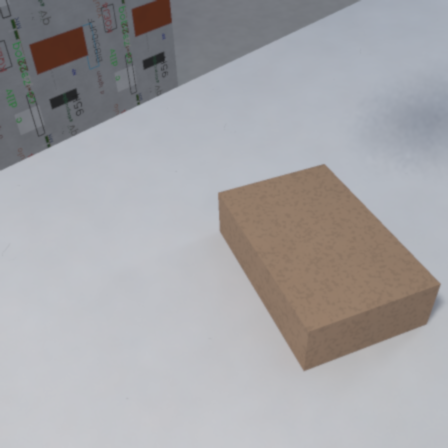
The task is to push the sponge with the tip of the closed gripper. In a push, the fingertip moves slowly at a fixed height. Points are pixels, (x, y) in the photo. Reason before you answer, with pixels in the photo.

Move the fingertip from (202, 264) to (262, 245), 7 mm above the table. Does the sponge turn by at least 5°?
Center of mass: (315, 254)
Looking along the push, its line passes 24 mm left of the center of mass.
Pushing on the left turns it clockwise.
Answer: Yes.
